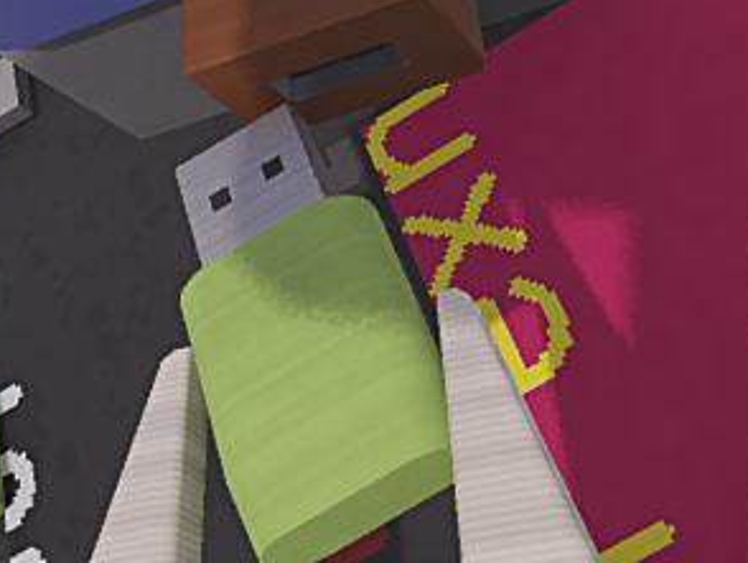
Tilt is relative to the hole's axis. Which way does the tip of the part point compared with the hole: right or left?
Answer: Left
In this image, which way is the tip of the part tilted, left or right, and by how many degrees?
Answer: Left, 14 degrees
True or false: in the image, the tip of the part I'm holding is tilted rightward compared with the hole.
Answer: False
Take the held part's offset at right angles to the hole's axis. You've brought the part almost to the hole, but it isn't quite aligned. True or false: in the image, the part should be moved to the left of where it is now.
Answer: False
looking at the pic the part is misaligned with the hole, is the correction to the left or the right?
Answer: to the right
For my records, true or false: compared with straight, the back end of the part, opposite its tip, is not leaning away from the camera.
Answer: True
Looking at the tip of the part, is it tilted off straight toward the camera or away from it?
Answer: Away
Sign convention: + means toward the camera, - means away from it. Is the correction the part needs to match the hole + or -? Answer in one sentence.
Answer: The correction is +.
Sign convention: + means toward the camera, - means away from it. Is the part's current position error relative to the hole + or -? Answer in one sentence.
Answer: The error is -.
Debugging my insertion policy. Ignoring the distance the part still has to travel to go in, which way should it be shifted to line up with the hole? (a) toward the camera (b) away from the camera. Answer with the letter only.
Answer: a
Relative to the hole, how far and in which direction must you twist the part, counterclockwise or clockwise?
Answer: Twist it 4° counterclockwise.
